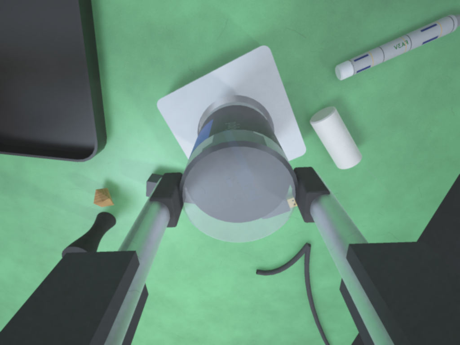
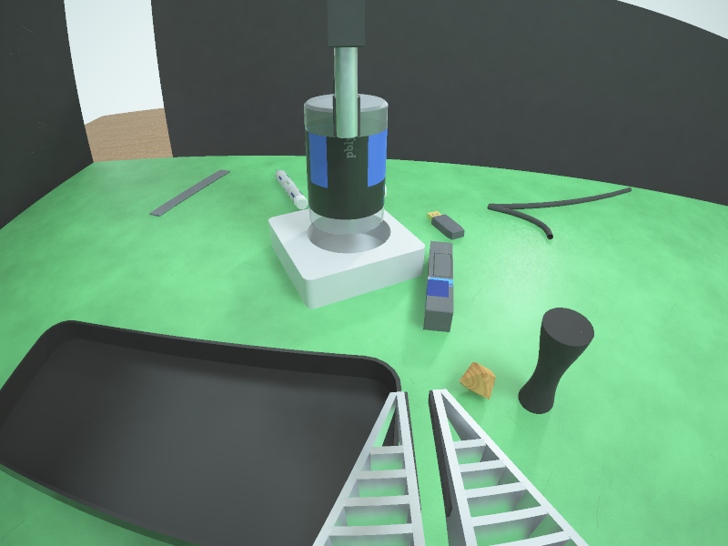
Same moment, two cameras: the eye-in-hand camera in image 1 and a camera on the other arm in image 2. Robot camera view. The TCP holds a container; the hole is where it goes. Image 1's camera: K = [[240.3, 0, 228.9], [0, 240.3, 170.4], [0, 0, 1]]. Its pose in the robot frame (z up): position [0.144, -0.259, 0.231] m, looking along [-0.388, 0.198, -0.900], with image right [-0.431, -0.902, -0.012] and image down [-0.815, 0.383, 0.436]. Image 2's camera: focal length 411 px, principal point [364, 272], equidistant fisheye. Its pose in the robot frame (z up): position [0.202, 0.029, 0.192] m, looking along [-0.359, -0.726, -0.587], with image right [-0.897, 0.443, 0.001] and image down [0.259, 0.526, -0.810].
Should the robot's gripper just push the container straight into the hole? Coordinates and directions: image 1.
Yes. It's lined up and straight, so push it straight in.
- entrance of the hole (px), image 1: [235, 134]
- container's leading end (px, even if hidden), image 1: [235, 137]
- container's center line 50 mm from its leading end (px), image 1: [236, 162]
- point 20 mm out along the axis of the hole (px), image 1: [236, 142]
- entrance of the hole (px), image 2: [348, 230]
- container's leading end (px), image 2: [346, 217]
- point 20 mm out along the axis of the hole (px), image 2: [348, 208]
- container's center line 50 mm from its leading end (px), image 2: [346, 158]
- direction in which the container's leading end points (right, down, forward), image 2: [-0.01, 0.81, 0.58]
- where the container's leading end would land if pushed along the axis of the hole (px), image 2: [346, 230]
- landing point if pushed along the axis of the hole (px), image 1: [235, 133]
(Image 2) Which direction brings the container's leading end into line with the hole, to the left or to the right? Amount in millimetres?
right, 2 mm
